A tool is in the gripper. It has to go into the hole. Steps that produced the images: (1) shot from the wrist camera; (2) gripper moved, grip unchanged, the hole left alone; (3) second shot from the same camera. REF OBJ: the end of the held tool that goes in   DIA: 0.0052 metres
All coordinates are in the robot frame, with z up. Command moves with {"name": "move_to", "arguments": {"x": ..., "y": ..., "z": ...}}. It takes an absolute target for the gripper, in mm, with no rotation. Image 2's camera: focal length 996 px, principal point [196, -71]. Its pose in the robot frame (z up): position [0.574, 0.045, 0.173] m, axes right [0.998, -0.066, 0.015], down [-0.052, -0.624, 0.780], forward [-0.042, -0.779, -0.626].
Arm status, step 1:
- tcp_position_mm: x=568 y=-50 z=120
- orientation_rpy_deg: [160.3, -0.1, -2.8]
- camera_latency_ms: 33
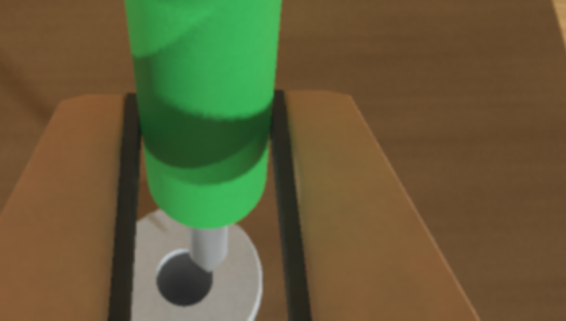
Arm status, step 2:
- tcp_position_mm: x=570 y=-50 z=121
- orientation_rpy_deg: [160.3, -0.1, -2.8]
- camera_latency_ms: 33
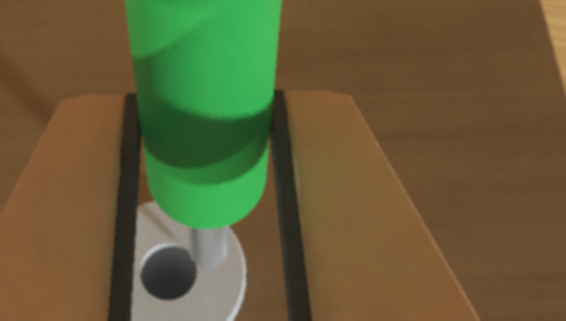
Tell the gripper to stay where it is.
{"name": "move_to", "arguments": {"x": 570, "y": -50, "z": 121}}
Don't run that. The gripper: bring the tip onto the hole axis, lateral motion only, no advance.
{"name": "move_to", "arguments": {"x": 564, "y": -50, "z": 121}}
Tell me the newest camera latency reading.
33 ms
